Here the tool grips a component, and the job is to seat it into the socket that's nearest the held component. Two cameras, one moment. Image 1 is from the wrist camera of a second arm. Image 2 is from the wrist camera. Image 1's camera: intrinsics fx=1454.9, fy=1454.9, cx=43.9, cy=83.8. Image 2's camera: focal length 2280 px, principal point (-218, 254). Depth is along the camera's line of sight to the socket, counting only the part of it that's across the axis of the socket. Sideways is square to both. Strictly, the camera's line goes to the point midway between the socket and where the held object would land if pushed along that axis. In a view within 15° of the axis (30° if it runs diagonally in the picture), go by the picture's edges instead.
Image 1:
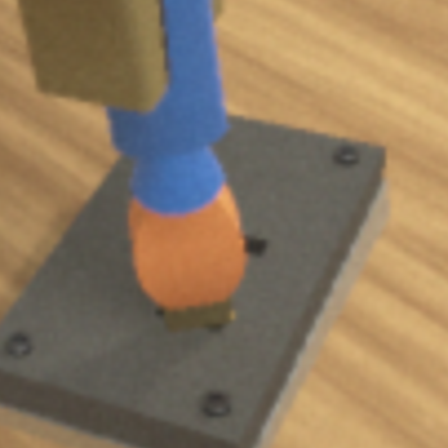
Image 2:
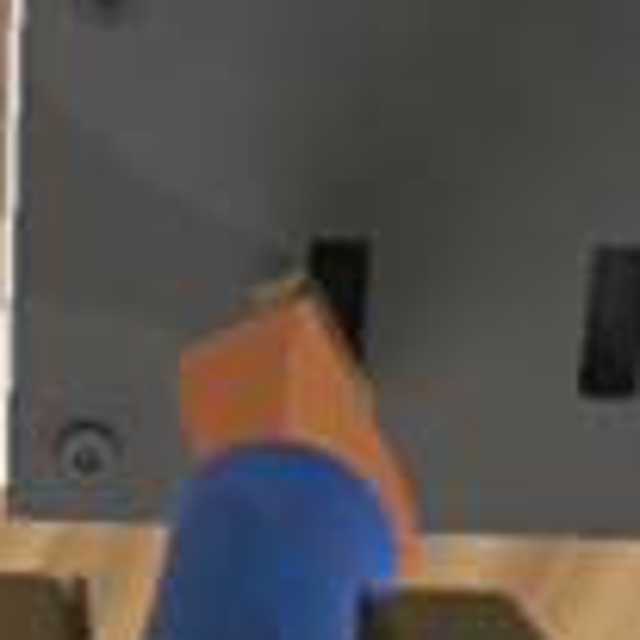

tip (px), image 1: (199, 318)
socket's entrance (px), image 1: (191, 314)
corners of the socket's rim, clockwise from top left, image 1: (164, 297), (229, 315), (220, 332), (154, 314)
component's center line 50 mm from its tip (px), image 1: (164, 101)
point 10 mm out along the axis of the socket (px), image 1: (189, 267)
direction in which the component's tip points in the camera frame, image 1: [0.17, 0.69, 0.70]
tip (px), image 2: (317, 344)
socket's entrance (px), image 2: (335, 315)
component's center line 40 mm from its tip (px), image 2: (271, 597)
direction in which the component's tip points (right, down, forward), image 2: [0.27, -0.30, 0.91]
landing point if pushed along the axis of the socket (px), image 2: (315, 339)
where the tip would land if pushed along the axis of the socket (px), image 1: (199, 322)
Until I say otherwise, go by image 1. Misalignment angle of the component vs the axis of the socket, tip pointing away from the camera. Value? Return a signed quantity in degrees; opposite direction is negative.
10.8
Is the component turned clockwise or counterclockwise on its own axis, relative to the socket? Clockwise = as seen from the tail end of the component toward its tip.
counterclockwise
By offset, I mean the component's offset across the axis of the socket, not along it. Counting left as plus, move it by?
1.2 mm
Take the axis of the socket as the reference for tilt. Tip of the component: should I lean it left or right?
Left.
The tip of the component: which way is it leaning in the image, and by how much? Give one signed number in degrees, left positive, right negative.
-4.1°
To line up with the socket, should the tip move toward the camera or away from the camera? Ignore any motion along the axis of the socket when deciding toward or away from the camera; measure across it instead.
away
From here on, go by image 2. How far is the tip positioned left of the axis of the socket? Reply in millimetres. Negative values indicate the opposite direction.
1.9
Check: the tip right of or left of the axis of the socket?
left
